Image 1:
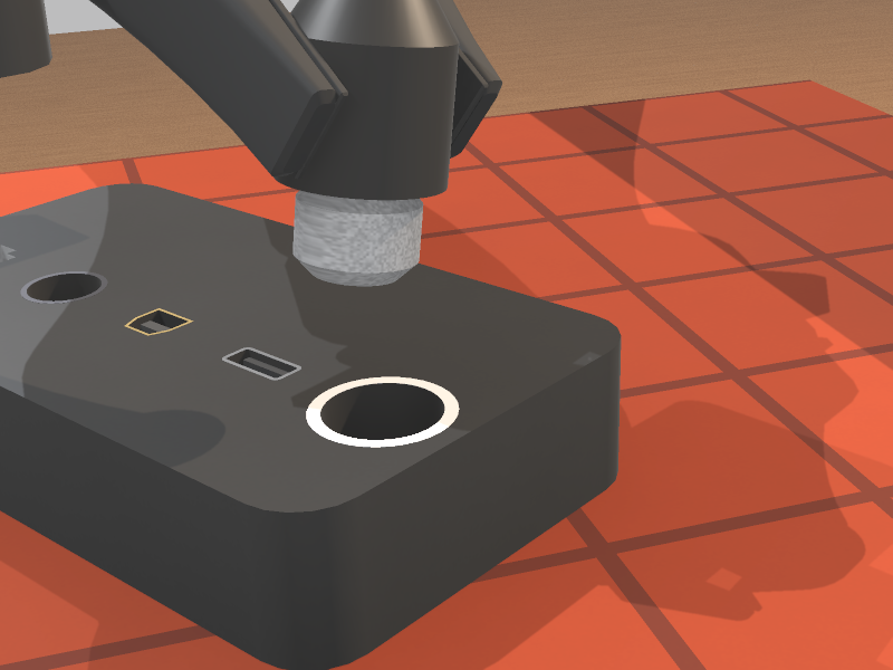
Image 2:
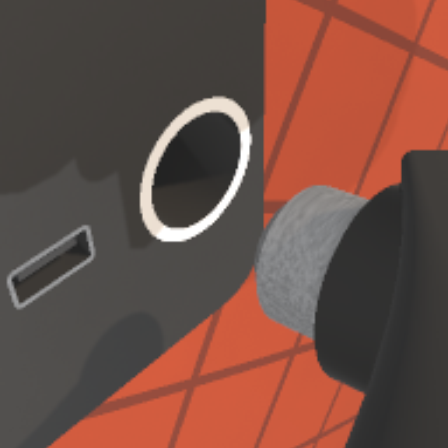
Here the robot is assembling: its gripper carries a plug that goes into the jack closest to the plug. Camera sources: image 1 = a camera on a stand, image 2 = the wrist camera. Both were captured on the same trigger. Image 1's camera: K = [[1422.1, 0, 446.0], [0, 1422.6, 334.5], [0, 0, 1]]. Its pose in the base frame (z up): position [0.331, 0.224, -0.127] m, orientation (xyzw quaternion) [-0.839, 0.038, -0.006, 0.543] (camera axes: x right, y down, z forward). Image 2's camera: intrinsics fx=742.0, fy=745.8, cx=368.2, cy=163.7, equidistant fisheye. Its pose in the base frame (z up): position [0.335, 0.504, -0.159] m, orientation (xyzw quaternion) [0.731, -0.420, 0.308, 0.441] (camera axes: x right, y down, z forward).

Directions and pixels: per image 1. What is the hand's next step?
Swing the plug's back end 7° left and 6° to the near side, pivoting on its tip. Shift the plug 2.9 mm right and 3.5 mm to the near side. Then guide it straight in.
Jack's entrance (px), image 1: (382, 410)
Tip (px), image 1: (355, 273)
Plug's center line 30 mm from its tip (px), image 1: (367, 68)
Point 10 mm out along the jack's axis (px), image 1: (379, 350)
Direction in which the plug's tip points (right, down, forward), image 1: [-0.08, 0.95, 0.30]
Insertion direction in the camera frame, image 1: [0.03, 0.91, 0.41]
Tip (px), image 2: (287, 248)
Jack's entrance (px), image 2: (198, 171)
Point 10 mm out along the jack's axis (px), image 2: (248, 199)
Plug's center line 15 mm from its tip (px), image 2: (384, 286)
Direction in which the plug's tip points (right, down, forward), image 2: [-0.83, -0.25, 0.50]
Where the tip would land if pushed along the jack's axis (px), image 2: (175, 183)
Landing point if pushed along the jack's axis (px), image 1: (362, 401)

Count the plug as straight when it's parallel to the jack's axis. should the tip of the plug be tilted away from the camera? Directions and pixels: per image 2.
no
